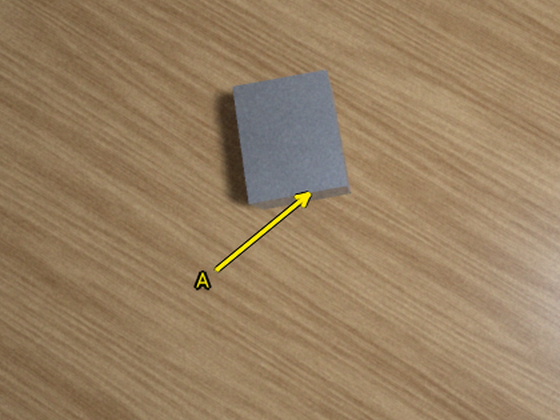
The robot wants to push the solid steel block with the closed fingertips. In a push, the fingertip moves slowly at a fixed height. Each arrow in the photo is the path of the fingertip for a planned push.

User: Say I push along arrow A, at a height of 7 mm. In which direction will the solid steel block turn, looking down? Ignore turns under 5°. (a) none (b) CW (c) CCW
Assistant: c
